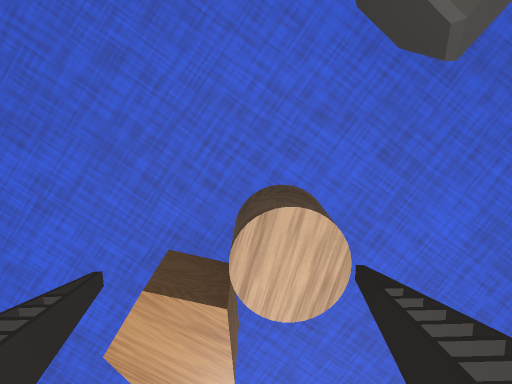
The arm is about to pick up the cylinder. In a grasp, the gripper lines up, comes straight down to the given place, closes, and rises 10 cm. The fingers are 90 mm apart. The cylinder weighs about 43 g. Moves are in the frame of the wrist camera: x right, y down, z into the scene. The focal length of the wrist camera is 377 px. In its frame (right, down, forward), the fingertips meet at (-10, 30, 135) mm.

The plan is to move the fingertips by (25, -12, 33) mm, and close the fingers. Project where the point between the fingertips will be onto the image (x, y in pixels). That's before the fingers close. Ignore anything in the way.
(290, 231)

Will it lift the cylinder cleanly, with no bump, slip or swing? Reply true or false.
true

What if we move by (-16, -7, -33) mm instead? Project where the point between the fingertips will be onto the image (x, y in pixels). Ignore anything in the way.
(161, 277)

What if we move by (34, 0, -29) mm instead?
(344, 298)

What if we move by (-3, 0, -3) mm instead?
(220, 277)

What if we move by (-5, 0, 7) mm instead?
(218, 271)
